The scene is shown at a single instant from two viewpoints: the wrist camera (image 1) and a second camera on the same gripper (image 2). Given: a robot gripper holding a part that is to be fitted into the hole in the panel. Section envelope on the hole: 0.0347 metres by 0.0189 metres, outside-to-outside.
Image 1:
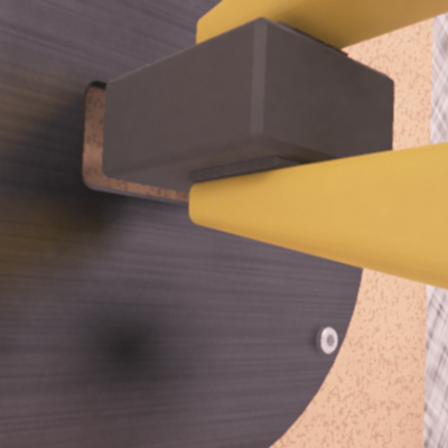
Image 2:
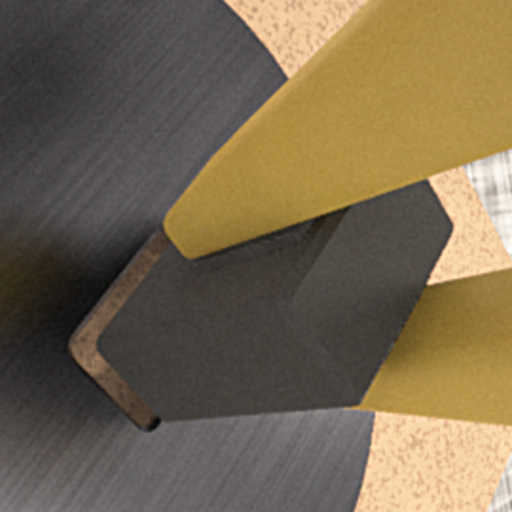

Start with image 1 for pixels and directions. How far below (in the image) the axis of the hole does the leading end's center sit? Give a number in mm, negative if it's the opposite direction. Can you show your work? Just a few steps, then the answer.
Leading end at (172, 146), hole at (159, 150)
Gap along the axis ≈ 4.1 mm
Pushed straight in, it lands at (159, 149)
Its miss has a component of 0.7 px toward the top of the picture
Scale that way ≈ 4.97 px/mm
Offset = 0.7 / 4.97 = 0.1 mm
Answer: -0.1
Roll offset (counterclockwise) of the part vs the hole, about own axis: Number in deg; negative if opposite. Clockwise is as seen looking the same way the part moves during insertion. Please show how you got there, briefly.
Across its leading end, its midline runs from (170, 185) to (174, 107)
Matched to the hole, that would run from (170, 185) to (174, 107)
So it's rolled about 0°
Answer: 0
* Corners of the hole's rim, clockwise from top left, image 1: (89, 83), (223, 122), (219, 206), (84, 182)
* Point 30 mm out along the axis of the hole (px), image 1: (269, 122)
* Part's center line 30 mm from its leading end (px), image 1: (287, 117)
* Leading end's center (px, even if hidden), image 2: (182, 311)
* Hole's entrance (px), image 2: (166, 315)
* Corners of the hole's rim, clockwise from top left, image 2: (184, 203), (247, 286), (148, 431), (69, 349)
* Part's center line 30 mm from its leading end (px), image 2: (322, 275)
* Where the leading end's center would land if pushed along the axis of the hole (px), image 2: (167, 315)
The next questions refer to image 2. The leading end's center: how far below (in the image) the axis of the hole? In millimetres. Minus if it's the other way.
0.1
